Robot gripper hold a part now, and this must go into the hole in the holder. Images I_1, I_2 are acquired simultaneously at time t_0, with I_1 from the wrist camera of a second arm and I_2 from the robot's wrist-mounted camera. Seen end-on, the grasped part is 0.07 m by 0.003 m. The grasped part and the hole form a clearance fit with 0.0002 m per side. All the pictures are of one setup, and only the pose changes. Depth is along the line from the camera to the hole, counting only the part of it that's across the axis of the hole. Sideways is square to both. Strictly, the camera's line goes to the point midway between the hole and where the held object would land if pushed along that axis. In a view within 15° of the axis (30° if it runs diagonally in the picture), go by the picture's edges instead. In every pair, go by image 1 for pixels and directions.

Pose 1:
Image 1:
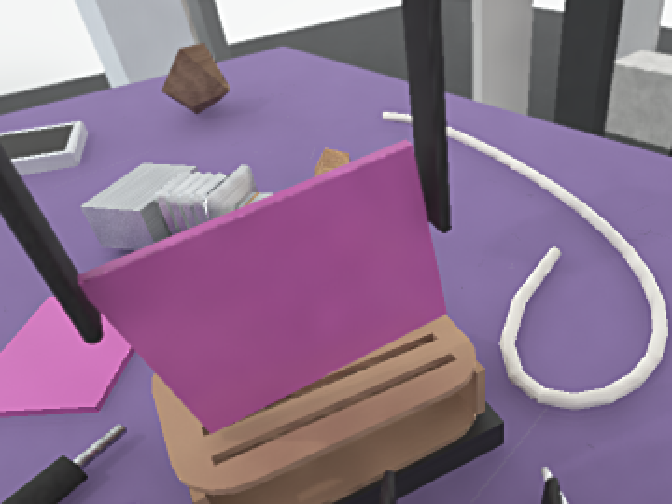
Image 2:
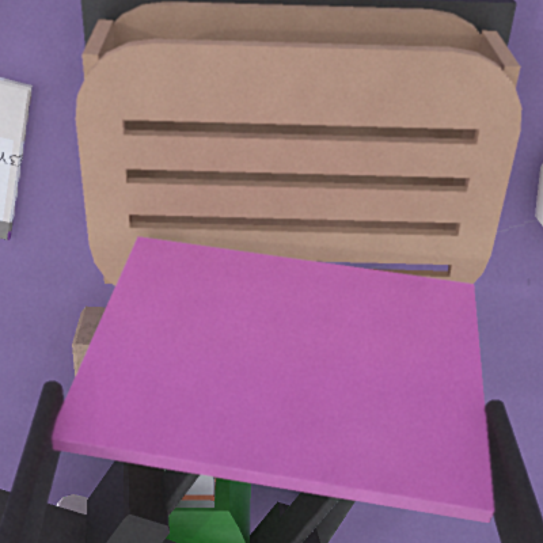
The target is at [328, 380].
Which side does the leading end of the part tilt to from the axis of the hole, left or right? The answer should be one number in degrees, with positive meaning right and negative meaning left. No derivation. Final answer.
8
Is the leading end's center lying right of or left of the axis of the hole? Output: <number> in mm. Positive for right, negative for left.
2.3
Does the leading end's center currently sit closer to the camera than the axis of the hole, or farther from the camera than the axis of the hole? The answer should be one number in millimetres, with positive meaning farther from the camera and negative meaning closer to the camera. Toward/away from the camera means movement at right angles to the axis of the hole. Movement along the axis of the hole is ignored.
-4.1
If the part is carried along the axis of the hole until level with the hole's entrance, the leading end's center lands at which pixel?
[339, 387]

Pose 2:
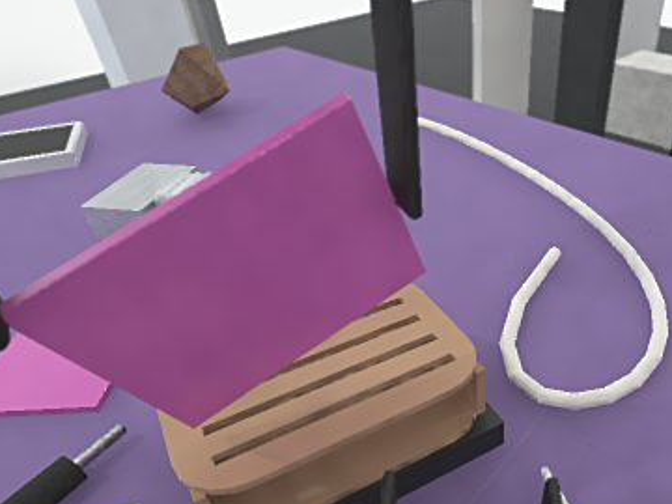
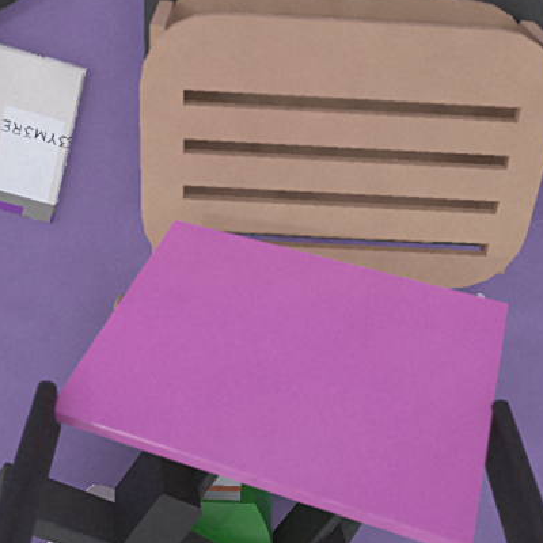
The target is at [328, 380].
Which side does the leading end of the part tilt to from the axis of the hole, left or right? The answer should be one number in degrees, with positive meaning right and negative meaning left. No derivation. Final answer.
16
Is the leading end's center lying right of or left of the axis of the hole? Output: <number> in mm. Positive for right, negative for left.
-1.9
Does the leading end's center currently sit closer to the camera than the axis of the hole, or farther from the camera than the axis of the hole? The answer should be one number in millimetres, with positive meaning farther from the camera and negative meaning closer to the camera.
-5.5
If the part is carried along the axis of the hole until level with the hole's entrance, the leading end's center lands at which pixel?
[325, 394]
